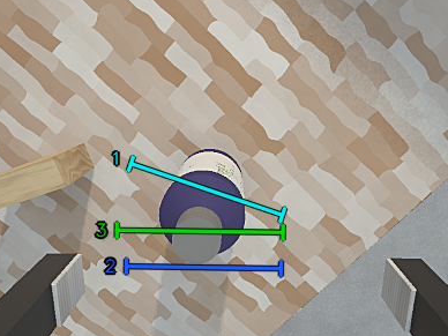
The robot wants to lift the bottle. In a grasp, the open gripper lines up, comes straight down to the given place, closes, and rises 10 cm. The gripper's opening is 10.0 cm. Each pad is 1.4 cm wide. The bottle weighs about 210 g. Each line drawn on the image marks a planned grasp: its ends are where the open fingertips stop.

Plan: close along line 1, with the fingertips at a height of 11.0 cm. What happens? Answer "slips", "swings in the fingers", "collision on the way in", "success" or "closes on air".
slips
